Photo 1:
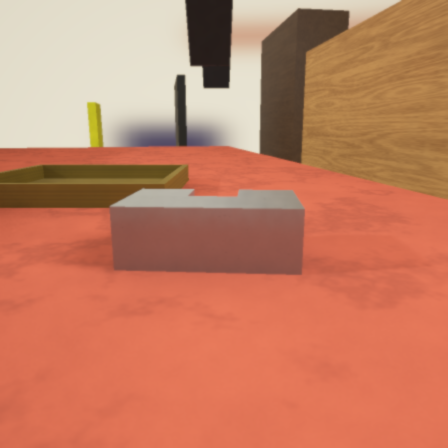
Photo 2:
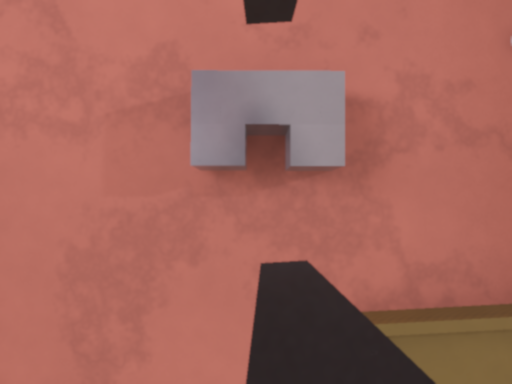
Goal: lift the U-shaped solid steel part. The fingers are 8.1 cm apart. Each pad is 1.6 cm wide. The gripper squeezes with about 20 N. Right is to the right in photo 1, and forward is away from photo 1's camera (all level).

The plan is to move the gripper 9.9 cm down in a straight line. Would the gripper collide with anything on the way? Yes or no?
Yes
